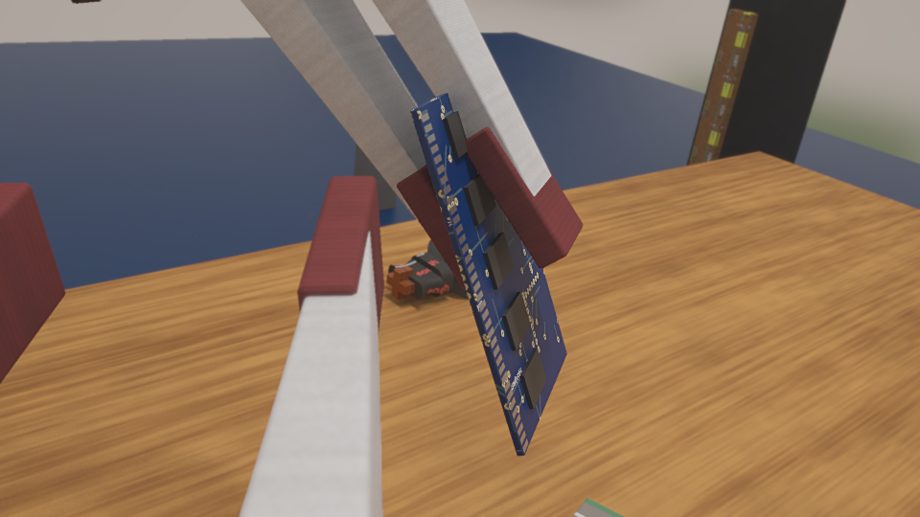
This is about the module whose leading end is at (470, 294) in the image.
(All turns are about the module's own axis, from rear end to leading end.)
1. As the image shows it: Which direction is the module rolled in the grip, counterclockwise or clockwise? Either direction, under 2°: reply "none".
Clockwise
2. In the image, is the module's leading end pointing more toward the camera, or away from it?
Toward
